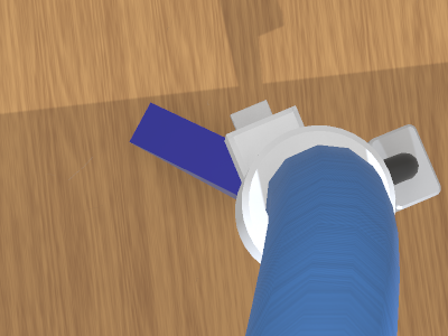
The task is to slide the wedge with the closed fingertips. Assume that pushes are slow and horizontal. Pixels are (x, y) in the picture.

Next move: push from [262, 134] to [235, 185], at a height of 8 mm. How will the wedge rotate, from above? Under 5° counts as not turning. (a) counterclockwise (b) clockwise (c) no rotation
b
